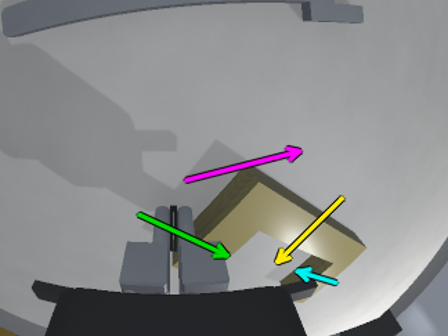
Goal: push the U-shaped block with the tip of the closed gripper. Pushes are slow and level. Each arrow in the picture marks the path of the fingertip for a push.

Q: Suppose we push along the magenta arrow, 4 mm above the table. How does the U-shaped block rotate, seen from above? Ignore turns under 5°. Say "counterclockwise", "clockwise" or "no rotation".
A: clockwise
